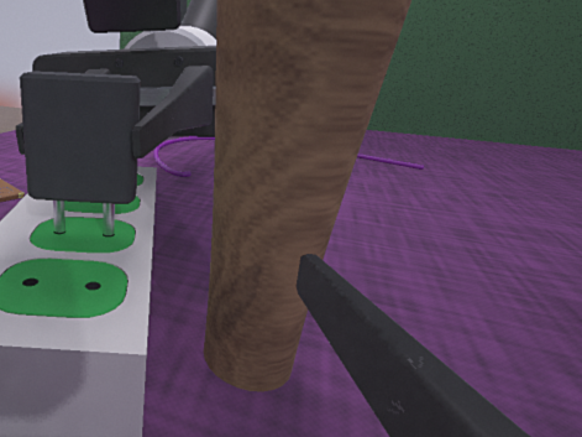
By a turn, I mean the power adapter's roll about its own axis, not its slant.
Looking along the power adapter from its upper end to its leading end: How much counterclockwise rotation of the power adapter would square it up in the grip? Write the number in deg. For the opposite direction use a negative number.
-12
